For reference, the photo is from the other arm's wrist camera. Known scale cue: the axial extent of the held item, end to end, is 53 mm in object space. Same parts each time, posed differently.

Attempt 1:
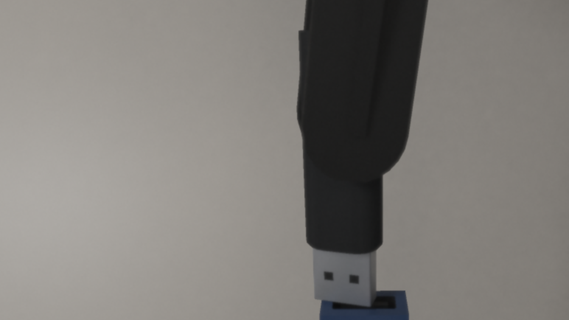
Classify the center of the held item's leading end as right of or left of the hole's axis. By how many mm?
Left, 3.8 mm
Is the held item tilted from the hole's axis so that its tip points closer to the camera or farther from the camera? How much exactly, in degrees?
0.0°
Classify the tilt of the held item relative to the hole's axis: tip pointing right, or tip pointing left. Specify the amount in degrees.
0.0°
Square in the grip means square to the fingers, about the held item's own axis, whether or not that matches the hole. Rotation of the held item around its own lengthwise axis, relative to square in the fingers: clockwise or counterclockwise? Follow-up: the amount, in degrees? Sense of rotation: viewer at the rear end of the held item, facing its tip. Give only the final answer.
Clockwise, 25.6°

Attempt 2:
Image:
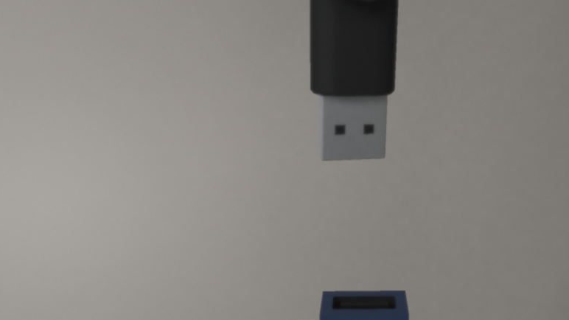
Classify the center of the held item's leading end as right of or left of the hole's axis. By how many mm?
Left, 2.2 mm
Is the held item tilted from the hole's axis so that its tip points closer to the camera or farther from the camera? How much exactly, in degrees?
Farther, 0.7°
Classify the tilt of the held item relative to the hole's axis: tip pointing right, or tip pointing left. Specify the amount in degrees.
Left, 1.9°

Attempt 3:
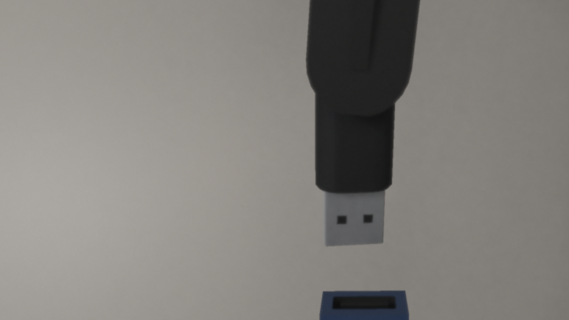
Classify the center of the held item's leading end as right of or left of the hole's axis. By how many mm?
Left, 2.2 mm
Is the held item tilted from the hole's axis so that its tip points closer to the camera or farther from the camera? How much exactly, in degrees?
Farther, 1.3°
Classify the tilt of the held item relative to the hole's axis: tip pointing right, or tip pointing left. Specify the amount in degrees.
Left, 1.7°
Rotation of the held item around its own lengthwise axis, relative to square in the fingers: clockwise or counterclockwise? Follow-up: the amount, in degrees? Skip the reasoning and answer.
Counterclockwise, 9.7°

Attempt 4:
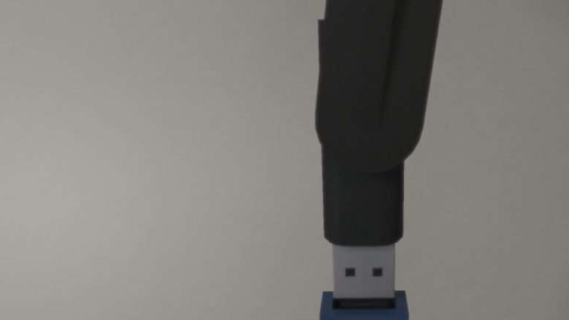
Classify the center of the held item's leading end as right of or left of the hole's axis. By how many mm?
0.0 mm
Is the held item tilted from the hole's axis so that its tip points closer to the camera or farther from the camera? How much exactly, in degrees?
0.0°
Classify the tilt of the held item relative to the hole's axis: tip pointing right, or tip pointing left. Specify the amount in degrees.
0.0°
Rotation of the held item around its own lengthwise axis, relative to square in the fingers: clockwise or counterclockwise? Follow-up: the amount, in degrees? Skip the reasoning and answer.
0.0°

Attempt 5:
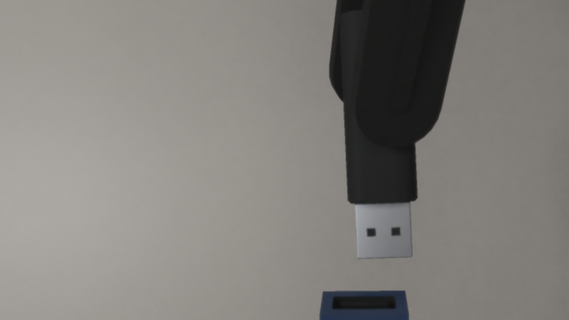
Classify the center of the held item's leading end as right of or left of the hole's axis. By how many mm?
Right, 4.4 mm
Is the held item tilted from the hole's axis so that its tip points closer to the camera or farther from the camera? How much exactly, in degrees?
Closer, 14.9°
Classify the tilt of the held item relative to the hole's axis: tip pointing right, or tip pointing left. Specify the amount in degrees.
Right, 2.4°
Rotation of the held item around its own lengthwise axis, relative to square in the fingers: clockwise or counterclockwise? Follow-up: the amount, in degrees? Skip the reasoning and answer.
Clockwise, 19.2°

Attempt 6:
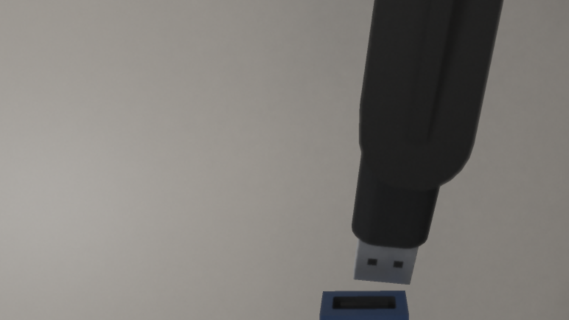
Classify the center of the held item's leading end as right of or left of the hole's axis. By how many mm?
Right, 3.6 mm
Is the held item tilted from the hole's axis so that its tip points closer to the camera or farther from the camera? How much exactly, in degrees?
Farther, 18.6°
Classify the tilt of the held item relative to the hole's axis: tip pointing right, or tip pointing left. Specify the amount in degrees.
Left, 7.3°
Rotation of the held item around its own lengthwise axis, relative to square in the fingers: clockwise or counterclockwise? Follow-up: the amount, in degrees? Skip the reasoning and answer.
Counterclockwise, 1.2°

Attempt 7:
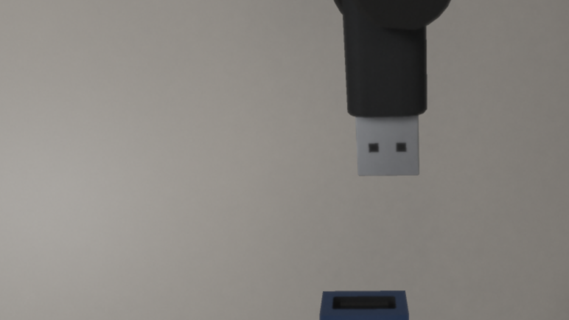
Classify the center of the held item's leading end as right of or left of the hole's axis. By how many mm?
Right, 5.0 mm
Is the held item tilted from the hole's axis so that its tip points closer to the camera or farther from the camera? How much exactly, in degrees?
Farther, 0.1°
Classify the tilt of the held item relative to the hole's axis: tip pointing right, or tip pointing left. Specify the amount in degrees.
Right, 1.9°
